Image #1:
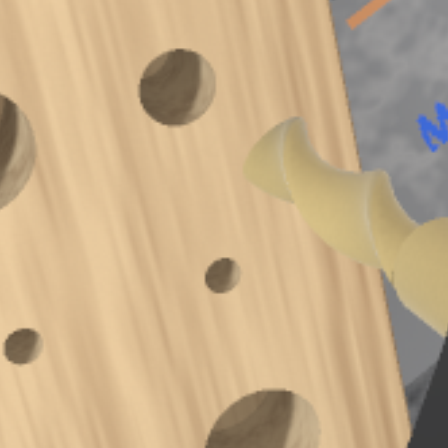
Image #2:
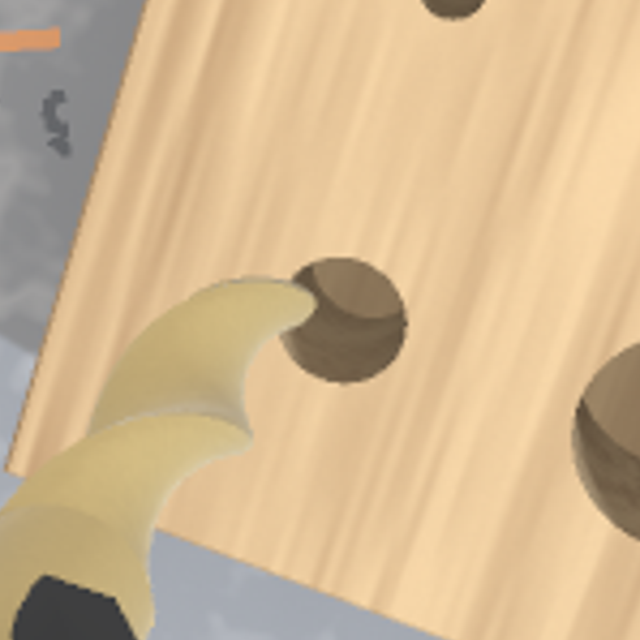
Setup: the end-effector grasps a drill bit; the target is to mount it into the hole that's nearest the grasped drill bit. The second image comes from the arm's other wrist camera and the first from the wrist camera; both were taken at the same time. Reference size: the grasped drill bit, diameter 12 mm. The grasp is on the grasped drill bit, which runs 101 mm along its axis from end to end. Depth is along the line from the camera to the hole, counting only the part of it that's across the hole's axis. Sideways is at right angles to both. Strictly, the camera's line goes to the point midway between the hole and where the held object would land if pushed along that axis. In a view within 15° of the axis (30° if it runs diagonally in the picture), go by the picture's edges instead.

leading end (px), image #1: (274, 148)
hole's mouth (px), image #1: (178, 88)
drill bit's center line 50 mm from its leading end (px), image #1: (416, 250)
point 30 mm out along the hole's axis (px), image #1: (239, 150)
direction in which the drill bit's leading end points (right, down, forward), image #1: [-0.42, -0.25, 0.87]
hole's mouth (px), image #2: (341, 320)
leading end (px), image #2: (247, 308)
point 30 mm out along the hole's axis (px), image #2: (295, 412)
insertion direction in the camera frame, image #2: [0.27, -0.17, 0.95]
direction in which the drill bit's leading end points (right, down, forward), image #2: [0.31, -0.23, 0.92]
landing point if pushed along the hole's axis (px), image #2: (286, 250)
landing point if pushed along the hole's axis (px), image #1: (226, 103)
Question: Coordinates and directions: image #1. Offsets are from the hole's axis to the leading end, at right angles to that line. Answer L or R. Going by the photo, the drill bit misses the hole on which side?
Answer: R
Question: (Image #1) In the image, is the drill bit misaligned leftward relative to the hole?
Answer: No
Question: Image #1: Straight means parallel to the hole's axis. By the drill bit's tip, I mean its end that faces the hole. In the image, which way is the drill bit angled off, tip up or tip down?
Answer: Tip down
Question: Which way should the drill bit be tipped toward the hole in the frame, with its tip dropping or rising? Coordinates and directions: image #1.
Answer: rising
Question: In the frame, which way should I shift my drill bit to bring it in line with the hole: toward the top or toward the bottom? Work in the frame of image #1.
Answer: top
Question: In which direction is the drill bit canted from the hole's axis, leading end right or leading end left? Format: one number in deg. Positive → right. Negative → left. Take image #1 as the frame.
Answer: 0
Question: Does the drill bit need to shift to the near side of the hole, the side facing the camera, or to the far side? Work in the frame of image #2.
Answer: far
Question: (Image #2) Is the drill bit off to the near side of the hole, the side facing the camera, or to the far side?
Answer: near
